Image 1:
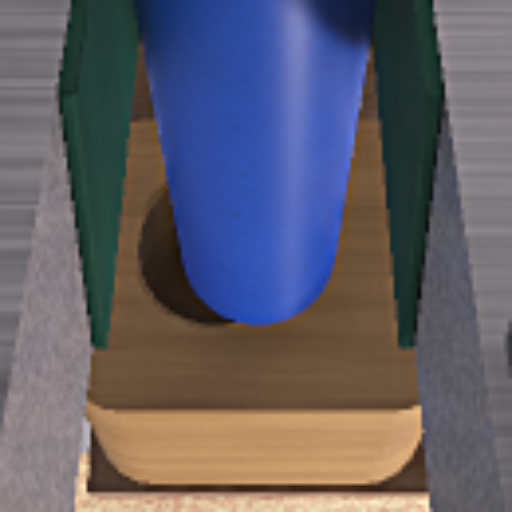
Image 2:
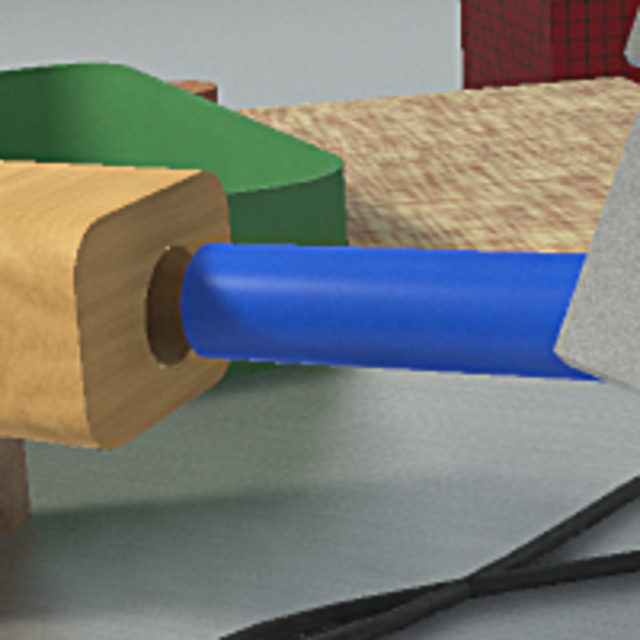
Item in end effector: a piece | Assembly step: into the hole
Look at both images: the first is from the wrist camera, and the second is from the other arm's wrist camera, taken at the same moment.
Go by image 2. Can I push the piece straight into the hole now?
No. Tilt the piece's rear end 2.1 degrees toward the bottom of the picture, pivoting on its tip. Shift the piece 0.0013 m toward the bottom of the picture and 0.0058 m away from the viewer. Then push it straight in.
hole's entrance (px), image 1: [215, 244]
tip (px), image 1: [258, 247]
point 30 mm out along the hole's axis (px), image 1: [206, 146]
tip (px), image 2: [210, 300]
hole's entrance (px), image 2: [178, 306]
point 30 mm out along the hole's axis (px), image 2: [357, 322]
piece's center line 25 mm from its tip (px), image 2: [363, 307]
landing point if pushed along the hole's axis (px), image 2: [160, 296]
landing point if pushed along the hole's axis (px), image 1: [259, 270]
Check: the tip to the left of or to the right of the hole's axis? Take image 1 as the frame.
right
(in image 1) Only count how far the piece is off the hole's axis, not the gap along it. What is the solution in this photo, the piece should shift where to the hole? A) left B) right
A
